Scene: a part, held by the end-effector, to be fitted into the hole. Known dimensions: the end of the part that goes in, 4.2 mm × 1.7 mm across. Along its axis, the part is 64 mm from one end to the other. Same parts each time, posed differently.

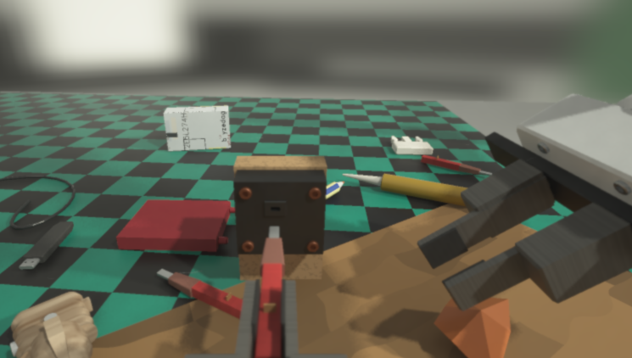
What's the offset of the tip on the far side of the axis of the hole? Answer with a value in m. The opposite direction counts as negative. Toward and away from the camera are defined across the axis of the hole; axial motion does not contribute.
0.0000
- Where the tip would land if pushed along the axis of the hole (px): (275, 209)
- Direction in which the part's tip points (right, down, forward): [0.00, -0.38, 0.93]

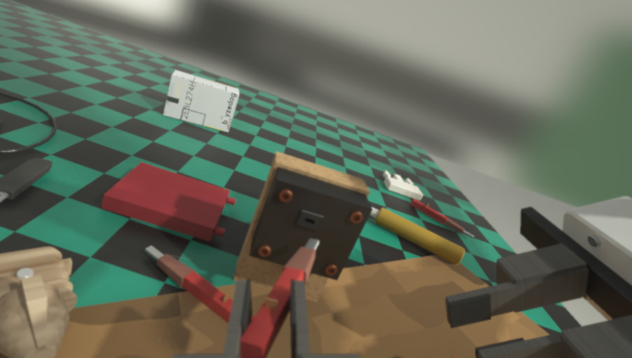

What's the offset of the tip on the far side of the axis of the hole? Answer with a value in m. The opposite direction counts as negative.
0.0068
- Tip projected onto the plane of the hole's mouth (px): (313, 234)
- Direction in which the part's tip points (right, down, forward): [0.33, -0.25, 0.91]

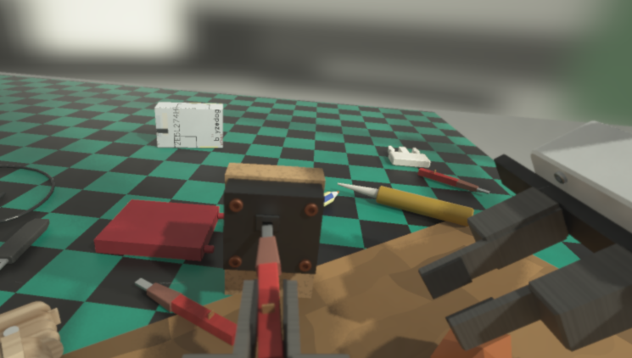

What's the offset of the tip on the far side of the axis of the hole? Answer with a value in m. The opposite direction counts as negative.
-0.0001
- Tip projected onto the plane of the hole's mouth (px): (267, 223)
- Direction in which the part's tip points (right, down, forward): [-0.06, -0.39, 0.92]

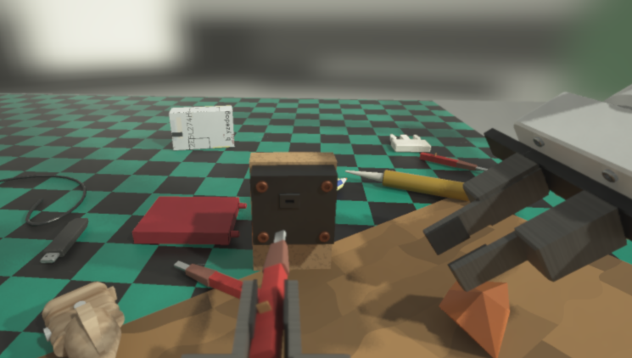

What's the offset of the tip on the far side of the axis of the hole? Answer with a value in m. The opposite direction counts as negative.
0.0003
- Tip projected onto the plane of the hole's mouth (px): (280, 202)
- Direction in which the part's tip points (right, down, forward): [0.05, -0.32, 0.94]

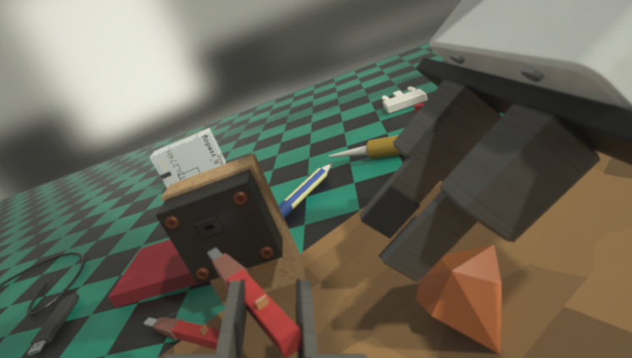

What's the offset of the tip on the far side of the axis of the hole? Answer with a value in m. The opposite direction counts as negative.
0.0051
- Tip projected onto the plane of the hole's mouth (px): (215, 240)
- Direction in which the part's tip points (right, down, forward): [-0.50, -0.16, 0.85]

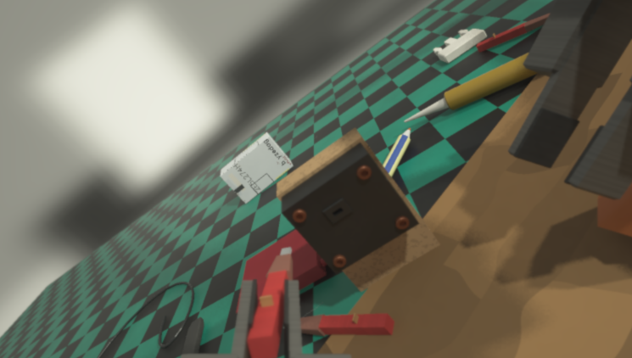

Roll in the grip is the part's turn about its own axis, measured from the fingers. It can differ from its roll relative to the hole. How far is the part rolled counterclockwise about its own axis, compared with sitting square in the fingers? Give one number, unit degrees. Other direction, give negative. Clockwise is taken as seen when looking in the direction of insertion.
13.2

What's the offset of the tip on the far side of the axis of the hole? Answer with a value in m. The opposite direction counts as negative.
0.0153
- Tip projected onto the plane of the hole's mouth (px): (286, 249)
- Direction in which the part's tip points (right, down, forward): [0.11, -0.15, 0.98]

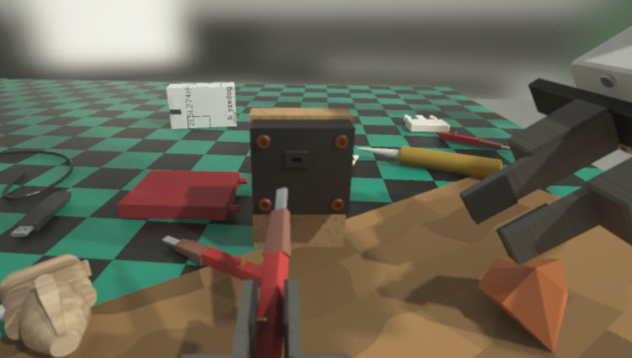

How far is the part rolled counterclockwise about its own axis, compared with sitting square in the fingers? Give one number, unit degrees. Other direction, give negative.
28.6

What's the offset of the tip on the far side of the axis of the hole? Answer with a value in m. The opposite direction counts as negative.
0.0071
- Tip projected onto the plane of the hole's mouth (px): (282, 176)
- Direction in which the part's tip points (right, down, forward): [0.07, -0.78, 0.62]

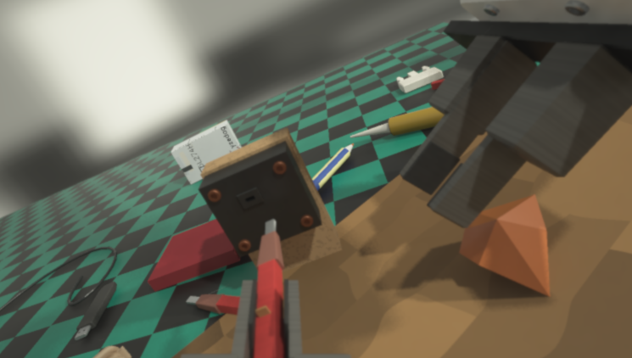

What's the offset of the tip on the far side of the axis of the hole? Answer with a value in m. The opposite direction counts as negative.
0.0041
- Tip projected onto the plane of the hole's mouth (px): (271, 209)
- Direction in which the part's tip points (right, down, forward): [-0.03, -0.44, 0.90]
